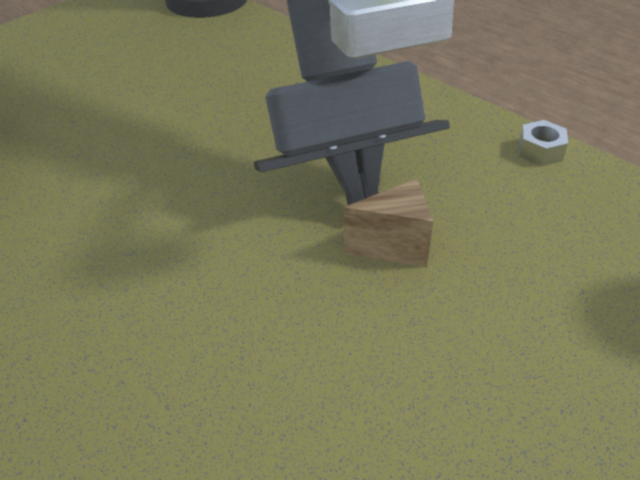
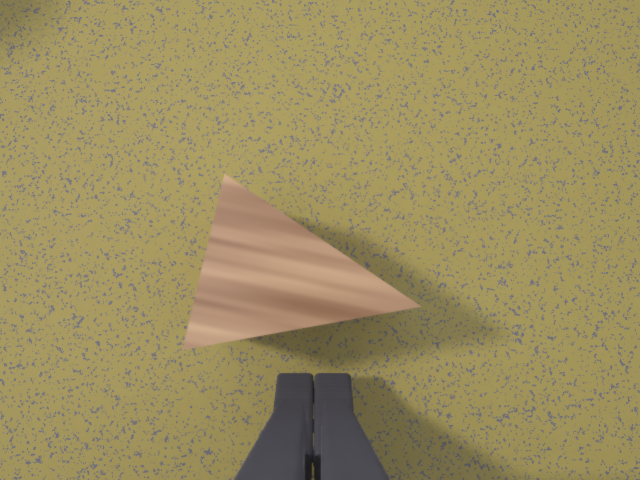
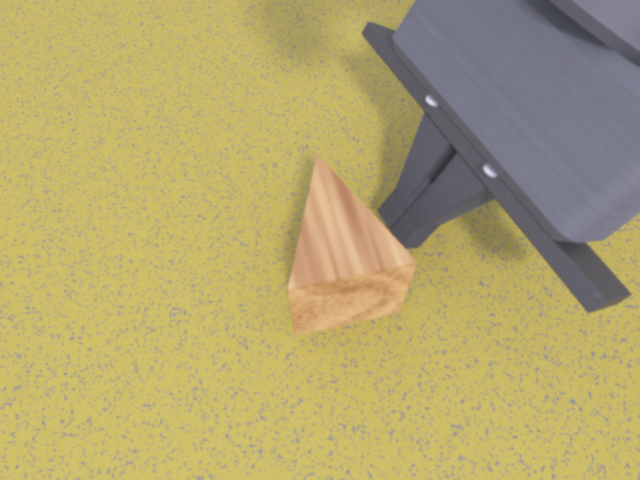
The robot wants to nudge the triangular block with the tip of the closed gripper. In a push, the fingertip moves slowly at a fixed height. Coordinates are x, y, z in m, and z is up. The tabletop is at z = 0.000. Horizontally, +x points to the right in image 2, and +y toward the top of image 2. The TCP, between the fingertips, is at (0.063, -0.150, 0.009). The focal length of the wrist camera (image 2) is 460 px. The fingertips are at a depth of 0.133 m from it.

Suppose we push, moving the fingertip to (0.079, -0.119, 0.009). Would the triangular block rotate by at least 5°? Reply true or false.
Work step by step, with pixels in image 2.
The push goes from (314, 386) to (368, 280).
In image 2, it goes mostly up.
The center of mass is at (283, 277).
The push's line passes right of the center of mass.
Pushing up, right of the center of mass, turns it counterclockwise.
Answer: true
